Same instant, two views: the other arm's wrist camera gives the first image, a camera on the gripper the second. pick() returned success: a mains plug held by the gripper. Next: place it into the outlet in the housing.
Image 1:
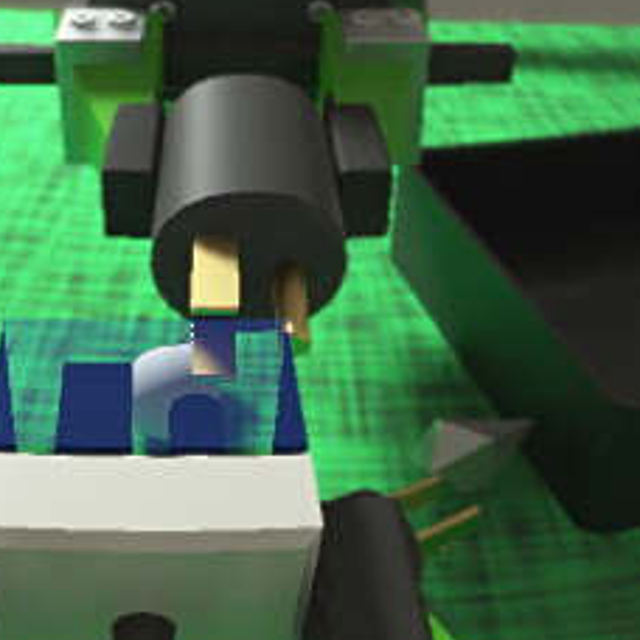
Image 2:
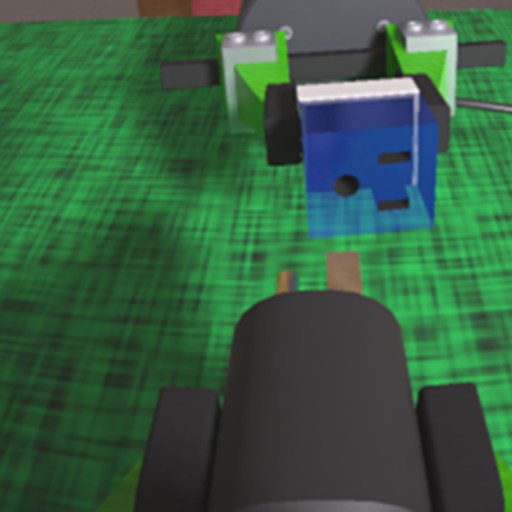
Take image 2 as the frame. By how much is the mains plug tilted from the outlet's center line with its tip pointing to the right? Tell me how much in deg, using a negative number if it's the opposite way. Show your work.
Tip at [316, 277]
50 mm back along its center line: [319, 485]
If it were straight, that would be at [341, 483]
The difference has a component of 22.4 px to the left
At about 6.96 px/mm, that's 22.4 / 6.96 = 3.2 mm
Its back end leans asin(3.2 / 50) = 4° that way, so its tip points to the right
So: 4
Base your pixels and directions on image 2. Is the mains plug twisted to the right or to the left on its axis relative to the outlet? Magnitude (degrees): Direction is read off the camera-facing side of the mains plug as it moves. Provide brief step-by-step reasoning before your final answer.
Across its tip, its midline runs from [276, 278] to [356, 277]
Matched to the outlet, that would run from [276, 279] to [356, 276]
So it's rolled about 2° to the right
So: 2° right
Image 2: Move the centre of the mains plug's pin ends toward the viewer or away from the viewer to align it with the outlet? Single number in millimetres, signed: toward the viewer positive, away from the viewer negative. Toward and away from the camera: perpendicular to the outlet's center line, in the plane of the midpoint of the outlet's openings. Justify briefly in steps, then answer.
Image 2: tip at [316, 277], outlet at [372, 183]
Image 1: tip at [251, 347], outlet at [144, 411]
Let g be the gap along the axis, d the offset away from image 2's camera, and s the offset to the right in image 2
s ≈ -15.7 mm
In image 2 it looks 15.5 mm out along the axis: 0.52 g + 0.85 d + 0.09 s = 15.5
In image 1 it looks 9.0 mm out along the axis: 0.7 g - 0.71 d + 0.1 s = 9.0
Solving: g = 21.8 mm, d = 6.6 mm
So: 6.6
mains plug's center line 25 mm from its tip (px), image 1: [248, 245]
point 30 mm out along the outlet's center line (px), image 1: [145, 262]
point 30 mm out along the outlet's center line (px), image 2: [395, 262]
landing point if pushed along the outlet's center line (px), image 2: [310, 220]
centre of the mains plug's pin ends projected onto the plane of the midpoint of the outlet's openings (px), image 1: [266, 460]
